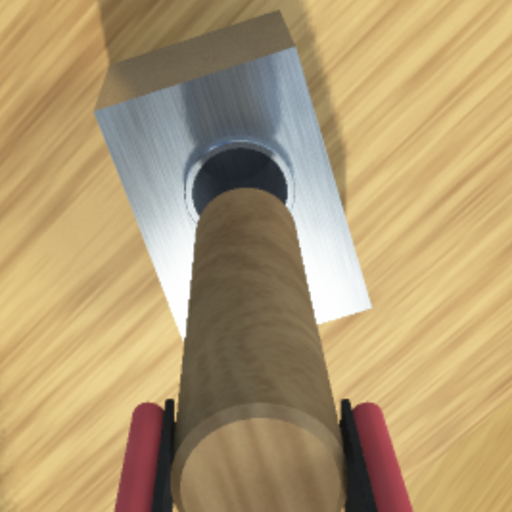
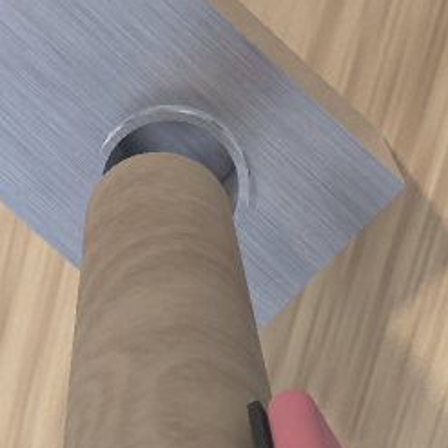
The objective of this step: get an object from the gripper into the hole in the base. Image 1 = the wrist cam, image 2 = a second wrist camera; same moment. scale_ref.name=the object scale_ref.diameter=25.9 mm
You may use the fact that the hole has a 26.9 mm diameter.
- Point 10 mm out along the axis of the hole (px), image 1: (241, 207)
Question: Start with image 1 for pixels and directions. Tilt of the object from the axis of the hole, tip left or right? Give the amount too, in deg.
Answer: Right, 1 degree
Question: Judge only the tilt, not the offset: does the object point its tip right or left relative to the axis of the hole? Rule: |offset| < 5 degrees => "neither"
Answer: neither
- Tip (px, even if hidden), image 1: (245, 234)
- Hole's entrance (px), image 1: (239, 193)
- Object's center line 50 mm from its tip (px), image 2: (165, 337)
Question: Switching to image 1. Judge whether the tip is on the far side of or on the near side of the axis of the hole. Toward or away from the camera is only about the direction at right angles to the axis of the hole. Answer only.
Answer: Far side
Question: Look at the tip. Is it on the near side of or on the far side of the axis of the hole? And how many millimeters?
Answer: Far side, 1.1 mm
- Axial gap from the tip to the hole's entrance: 25.5 mm
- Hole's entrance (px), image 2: (170, 187)
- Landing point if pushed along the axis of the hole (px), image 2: (165, 184)
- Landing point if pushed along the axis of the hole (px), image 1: (241, 197)
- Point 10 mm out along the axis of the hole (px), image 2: (167, 201)
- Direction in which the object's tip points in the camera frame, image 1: [0.00, -0.32, 0.95]
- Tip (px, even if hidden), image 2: (158, 219)
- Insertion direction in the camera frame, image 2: [0.08, -0.26, 0.96]
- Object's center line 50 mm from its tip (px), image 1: (250, 315)
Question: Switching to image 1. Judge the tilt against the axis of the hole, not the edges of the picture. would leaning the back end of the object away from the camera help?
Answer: yes
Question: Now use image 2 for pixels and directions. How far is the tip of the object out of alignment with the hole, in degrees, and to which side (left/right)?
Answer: 4 degrees, left
